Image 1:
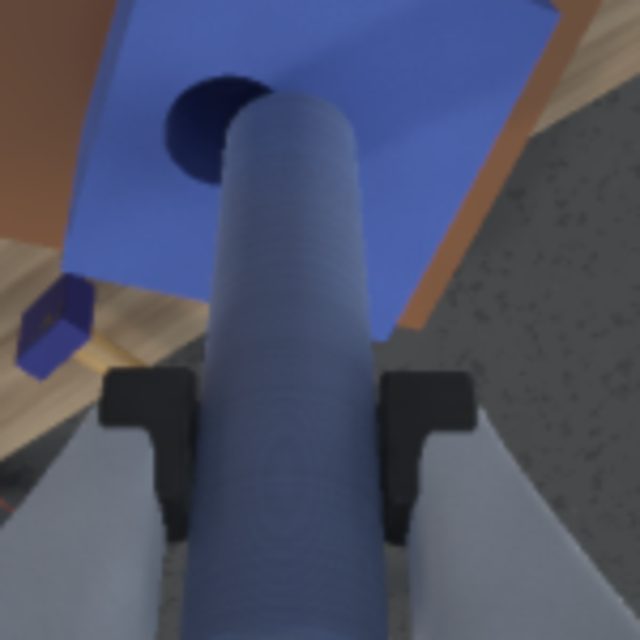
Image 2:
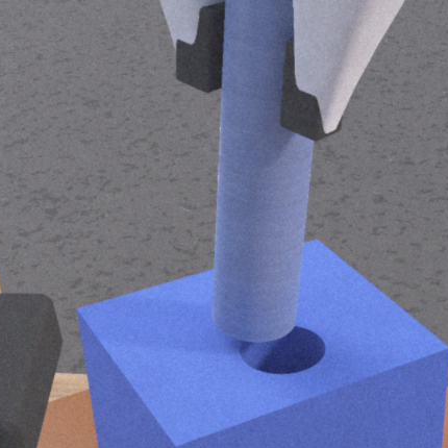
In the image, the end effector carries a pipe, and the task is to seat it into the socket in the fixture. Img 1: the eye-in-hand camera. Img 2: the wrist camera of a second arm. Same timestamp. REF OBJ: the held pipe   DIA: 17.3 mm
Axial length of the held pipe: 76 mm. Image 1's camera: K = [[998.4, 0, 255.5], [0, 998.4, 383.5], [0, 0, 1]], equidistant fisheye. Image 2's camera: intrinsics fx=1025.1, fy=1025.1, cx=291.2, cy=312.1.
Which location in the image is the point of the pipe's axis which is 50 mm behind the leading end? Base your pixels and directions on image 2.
x=270, y=88
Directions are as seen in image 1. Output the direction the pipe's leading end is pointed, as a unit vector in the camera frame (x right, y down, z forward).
[0.03, -0.73, 0.69]
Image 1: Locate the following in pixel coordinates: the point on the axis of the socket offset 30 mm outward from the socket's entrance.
x=238, y=265
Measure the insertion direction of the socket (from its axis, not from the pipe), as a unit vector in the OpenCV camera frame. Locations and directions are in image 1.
[-0.06, -0.70, 0.72]
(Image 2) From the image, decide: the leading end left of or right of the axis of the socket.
left
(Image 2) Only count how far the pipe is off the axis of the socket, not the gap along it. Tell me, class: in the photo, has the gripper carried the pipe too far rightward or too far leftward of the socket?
It has carried it too far leftward.
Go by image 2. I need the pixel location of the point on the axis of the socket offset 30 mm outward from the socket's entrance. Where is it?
x=278, y=217
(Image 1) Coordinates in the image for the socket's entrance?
x=227, y=132
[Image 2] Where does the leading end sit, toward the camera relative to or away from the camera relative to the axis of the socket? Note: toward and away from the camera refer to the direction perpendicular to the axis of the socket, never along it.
away
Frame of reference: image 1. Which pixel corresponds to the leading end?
x=290, y=147
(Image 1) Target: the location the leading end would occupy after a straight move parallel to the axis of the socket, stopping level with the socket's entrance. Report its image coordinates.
x=288, y=132
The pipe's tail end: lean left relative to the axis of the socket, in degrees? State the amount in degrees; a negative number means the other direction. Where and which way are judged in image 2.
-6
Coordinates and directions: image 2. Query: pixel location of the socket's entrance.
x=282, y=348
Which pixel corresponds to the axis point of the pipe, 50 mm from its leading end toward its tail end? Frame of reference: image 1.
x=287, y=435
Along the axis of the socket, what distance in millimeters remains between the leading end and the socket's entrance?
4.1 mm
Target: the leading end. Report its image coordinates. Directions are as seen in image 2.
x=253, y=317
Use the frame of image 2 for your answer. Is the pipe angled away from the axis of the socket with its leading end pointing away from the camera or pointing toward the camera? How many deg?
away, 2°
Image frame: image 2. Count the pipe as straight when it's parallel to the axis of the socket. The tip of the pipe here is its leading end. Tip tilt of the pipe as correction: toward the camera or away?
As correction, the tip should be tilted 2° toward the camera.
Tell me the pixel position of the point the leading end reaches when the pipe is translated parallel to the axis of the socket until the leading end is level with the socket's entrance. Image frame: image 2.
x=254, y=333
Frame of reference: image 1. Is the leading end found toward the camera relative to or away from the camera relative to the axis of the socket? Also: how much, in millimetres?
away, 1.2 mm
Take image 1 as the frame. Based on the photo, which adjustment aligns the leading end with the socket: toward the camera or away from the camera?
toward
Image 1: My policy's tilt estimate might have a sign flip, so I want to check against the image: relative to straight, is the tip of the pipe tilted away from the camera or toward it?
The tip is tilted toward the camera.
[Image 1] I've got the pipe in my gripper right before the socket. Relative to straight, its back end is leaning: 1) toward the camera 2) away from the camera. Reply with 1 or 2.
2
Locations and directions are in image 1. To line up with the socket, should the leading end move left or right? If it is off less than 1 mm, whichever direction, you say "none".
left
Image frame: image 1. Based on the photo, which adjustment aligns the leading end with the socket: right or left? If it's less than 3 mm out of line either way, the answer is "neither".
left
